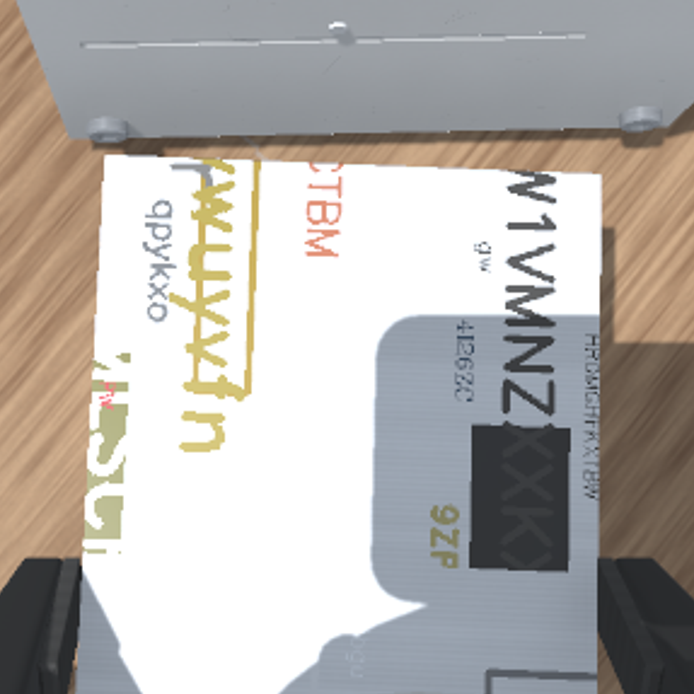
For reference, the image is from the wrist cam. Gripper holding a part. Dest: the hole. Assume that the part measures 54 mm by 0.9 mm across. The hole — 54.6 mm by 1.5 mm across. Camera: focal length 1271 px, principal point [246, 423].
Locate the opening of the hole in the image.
[334, 39]

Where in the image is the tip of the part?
[352, 164]

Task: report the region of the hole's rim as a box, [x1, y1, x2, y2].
[88, 32, 580, 47]

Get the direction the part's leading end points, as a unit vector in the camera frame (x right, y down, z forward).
[0.04, -0.99, 0.11]

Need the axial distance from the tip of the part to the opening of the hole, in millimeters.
12.9 mm

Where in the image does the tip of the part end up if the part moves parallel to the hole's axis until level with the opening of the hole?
[348, 50]

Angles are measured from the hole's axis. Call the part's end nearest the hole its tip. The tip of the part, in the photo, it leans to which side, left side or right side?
right

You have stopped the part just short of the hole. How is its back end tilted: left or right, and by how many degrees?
Left, 4°

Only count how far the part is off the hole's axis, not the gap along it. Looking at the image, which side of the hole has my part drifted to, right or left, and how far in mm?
Right, 1.4 mm

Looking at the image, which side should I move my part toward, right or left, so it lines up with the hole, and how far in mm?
Left, 1.4 mm

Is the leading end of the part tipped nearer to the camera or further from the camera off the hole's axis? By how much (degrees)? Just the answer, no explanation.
Further, 2°

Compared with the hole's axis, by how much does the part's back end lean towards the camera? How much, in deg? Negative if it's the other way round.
2

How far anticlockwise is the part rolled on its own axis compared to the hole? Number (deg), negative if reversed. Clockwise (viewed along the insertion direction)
1

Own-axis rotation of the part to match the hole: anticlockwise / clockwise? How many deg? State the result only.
Clockwise, 1°
